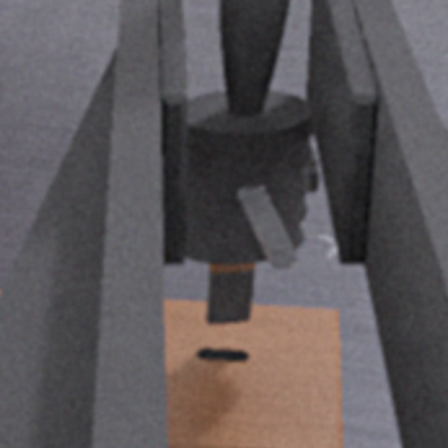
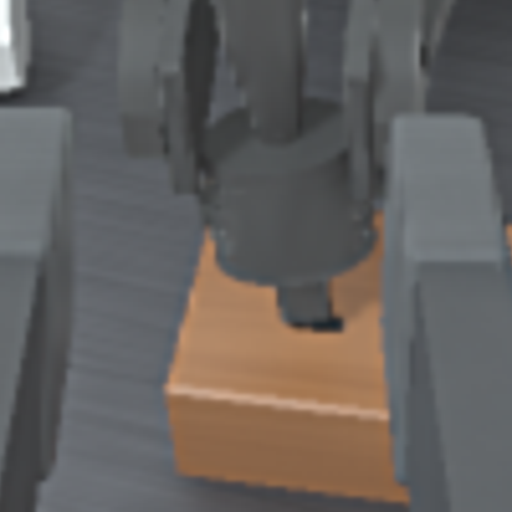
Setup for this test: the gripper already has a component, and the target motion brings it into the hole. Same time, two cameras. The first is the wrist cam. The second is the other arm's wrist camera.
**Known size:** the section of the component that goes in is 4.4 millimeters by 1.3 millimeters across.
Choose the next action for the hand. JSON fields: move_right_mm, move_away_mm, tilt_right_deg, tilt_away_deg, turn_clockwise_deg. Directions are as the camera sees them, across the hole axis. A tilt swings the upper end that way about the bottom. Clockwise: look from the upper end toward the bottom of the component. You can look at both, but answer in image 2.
{"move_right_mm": 0.7, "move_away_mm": 1.4, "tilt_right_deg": 2, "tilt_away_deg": 0, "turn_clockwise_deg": 17}

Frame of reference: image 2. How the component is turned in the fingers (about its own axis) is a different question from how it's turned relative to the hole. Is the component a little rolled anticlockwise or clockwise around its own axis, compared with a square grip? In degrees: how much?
12° anticlockwise

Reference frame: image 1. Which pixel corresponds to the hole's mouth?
(222, 354)

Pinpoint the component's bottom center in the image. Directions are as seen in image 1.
(228, 319)

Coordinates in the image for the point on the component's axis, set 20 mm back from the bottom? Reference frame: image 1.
(243, 135)

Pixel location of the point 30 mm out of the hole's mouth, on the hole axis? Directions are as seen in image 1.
(231, 71)

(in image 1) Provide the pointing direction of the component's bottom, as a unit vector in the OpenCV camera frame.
[-0.04, 0.88, 0.47]

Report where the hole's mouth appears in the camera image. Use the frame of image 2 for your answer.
(315, 322)

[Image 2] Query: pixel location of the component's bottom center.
(306, 315)

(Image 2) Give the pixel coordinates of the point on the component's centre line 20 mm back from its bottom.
(282, 156)

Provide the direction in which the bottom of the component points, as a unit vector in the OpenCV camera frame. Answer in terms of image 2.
[0.09, 0.65, 0.76]

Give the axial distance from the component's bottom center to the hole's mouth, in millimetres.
2.9

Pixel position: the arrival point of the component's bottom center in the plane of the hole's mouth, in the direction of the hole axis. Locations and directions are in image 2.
(308, 336)

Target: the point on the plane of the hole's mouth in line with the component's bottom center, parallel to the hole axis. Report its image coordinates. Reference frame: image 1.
(227, 344)
